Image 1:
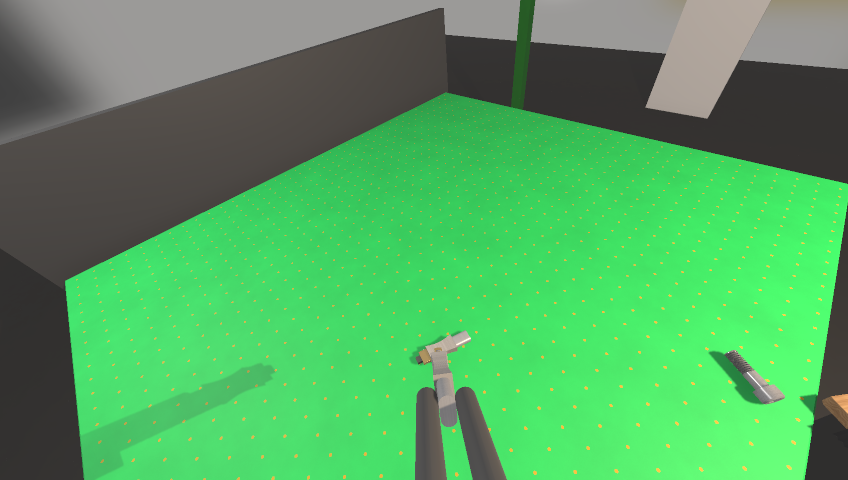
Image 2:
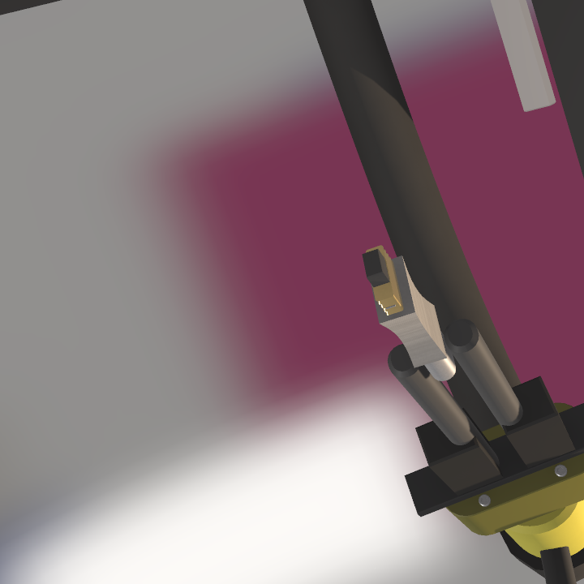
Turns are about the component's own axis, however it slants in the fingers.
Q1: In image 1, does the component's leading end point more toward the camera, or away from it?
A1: away
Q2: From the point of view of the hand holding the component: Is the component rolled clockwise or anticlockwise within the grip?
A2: anticlockwise
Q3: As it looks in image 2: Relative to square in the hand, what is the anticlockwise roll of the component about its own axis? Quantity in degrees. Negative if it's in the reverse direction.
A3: -7
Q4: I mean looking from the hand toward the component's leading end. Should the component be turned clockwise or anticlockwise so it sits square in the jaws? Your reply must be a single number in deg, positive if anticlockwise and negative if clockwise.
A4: -7
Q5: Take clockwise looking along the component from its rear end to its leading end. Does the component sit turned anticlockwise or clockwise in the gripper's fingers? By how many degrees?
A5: anticlockwise, 7°
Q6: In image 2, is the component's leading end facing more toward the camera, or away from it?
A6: toward
